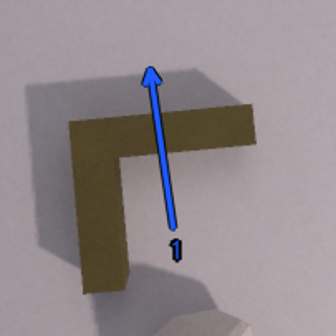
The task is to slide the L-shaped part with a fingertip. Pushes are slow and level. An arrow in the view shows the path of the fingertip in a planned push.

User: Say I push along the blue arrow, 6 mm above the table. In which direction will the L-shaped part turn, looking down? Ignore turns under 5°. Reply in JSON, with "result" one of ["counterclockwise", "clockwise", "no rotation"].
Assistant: {"result": "counterclockwise"}
